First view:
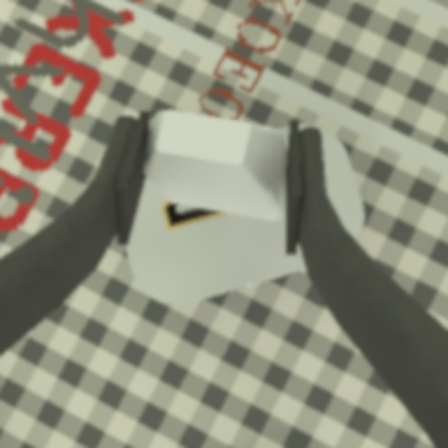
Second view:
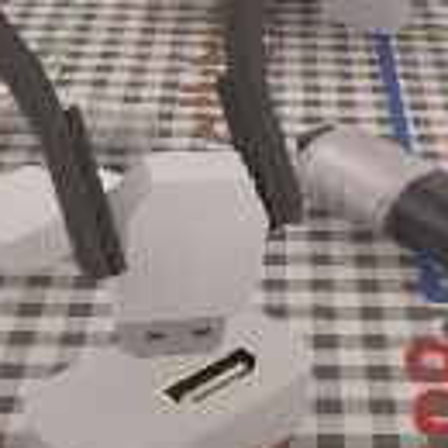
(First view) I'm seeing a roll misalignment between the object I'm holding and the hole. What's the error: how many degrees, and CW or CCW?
27.5° CW
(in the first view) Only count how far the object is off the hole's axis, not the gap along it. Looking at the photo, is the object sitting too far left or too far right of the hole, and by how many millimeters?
Too far right, 5.9 mm
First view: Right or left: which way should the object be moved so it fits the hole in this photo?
left
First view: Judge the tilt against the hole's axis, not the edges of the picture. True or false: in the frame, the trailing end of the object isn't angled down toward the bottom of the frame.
True
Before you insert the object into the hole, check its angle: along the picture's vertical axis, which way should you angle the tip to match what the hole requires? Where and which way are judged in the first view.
Up
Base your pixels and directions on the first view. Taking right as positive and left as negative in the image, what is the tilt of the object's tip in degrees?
3.7°
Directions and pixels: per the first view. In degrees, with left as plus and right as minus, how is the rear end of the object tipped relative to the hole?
+3.7°
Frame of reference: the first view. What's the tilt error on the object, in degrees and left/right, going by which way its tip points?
3.7° right
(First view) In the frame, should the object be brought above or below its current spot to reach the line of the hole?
Above
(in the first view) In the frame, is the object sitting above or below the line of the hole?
Below
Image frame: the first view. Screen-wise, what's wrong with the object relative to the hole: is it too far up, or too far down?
It's too far down on the screen.
